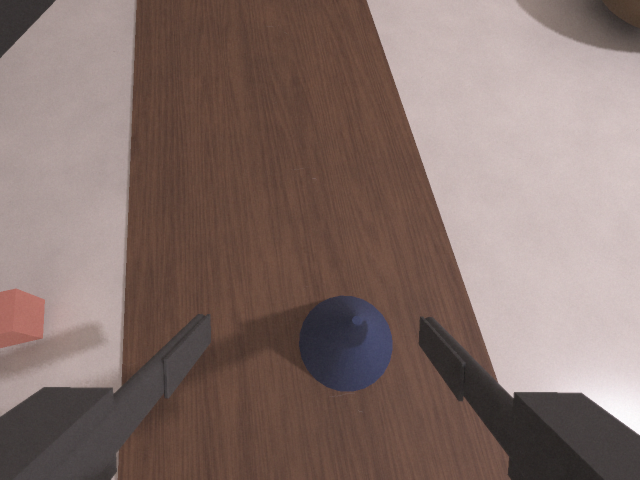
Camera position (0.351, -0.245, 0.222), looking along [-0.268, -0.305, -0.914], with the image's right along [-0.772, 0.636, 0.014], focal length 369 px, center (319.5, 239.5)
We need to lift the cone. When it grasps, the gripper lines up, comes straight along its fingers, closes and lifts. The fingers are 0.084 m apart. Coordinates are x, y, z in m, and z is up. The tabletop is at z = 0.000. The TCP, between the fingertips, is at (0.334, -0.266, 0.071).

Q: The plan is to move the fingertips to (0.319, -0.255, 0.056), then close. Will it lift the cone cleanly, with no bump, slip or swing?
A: No.

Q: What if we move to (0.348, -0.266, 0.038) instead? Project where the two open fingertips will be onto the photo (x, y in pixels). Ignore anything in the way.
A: (202, 361) and (379, 363)

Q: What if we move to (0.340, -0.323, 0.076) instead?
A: (123, 232) and (317, 235)
